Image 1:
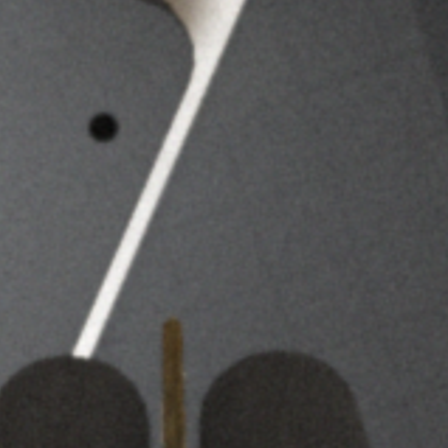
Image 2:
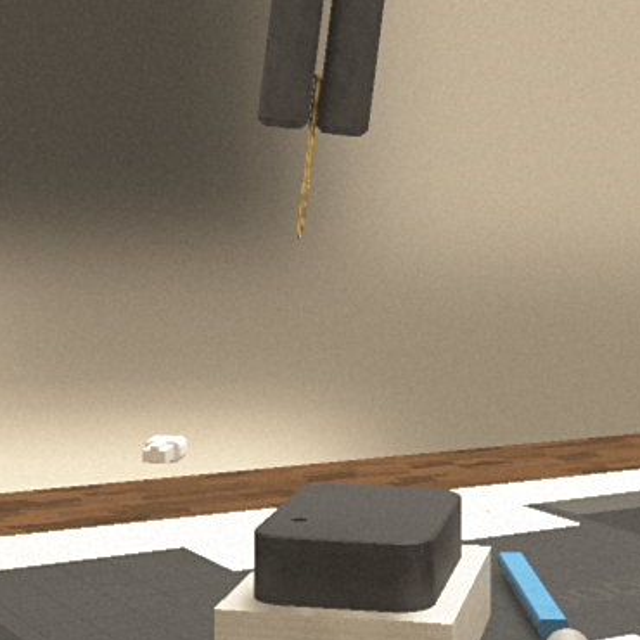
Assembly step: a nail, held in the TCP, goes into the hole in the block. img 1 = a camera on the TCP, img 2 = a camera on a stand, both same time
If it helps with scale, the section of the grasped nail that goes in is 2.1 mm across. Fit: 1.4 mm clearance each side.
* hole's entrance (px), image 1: (103, 127)
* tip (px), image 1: (172, 316)
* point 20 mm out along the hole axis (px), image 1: (114, 161)
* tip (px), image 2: (298, 238)
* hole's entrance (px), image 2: (299, 519)
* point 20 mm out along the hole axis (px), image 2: (298, 453)
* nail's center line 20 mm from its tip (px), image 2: (306, 171)
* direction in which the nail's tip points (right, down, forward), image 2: [-0.12, 0.99, 0.06]
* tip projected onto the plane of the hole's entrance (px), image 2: (299, 520)
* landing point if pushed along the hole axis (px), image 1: (104, 122)
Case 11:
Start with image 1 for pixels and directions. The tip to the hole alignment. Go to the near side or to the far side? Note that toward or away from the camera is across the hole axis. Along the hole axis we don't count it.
far side
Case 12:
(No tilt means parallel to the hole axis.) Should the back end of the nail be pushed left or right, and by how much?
Right, 7°
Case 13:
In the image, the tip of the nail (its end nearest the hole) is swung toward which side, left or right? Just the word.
right
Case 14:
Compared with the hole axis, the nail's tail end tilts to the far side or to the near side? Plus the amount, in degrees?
3° to the near side
